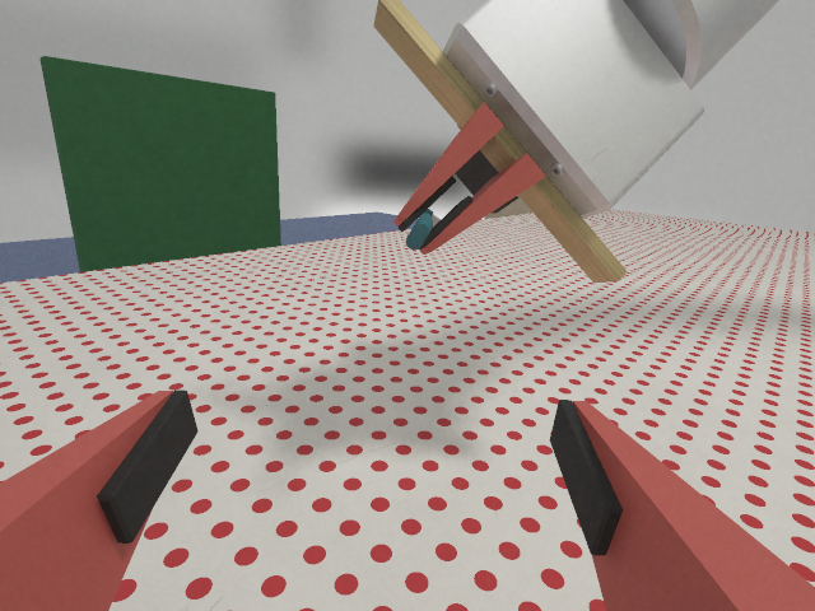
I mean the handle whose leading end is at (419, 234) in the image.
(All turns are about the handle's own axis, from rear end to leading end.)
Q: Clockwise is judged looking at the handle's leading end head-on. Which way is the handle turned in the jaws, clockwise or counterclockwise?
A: counterclockwise
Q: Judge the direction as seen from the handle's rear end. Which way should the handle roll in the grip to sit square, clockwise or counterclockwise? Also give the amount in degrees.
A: counterclockwise, 15°
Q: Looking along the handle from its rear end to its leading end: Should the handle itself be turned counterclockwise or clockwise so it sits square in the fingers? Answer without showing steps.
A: counterclockwise
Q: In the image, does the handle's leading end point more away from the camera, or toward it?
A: toward
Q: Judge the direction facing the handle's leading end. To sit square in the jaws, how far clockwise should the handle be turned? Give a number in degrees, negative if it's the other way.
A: 15
